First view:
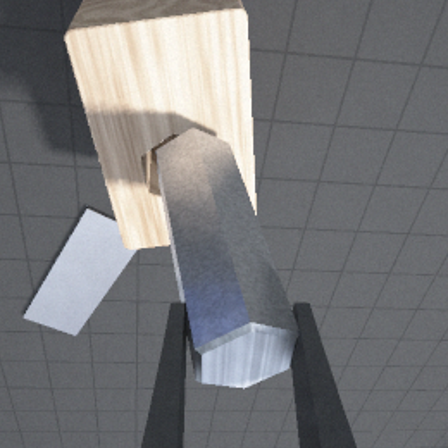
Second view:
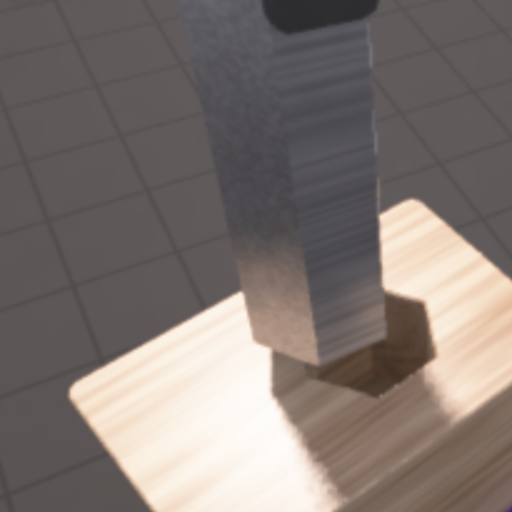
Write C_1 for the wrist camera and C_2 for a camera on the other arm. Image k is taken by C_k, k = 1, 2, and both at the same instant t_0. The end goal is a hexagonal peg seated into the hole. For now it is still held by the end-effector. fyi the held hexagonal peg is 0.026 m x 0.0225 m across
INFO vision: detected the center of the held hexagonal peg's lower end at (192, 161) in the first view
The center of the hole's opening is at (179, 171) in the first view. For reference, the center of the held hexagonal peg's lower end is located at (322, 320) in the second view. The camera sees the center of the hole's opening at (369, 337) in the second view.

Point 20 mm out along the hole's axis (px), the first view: (181, 206)
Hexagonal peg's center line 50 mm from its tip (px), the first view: (225, 280)
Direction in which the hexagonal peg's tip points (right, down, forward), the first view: [-0.19, -0.73, 0.65]
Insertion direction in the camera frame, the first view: [-0.07, -0.67, 0.74]
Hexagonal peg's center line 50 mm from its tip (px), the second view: (287, 53)
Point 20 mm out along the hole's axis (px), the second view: (358, 265)
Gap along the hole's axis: 5.4 mm
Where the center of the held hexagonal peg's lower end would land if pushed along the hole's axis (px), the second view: (326, 338)
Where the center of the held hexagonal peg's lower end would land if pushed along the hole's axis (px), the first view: (192, 153)
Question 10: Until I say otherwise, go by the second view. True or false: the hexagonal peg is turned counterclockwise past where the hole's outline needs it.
False
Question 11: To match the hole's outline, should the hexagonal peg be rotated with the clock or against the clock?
against
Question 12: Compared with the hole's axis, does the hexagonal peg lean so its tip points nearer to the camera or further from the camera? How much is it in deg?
Nearer, 8.8 deg
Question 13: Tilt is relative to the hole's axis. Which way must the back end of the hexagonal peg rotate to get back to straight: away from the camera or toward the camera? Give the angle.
Toward the camera, 8.8°
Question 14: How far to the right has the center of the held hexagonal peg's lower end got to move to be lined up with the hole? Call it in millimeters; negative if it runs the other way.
+7.7
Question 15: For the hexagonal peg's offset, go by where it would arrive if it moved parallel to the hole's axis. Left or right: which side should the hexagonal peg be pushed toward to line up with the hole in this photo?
right
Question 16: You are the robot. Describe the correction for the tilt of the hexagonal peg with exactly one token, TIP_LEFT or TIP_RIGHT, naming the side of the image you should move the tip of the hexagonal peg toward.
TIP_RIGHT
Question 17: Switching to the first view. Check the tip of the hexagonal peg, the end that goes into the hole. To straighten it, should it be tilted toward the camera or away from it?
Away from it
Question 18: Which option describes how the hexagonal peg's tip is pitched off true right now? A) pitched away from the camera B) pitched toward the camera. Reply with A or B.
B
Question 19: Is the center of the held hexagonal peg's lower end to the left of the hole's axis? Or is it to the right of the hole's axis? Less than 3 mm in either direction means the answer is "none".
Right
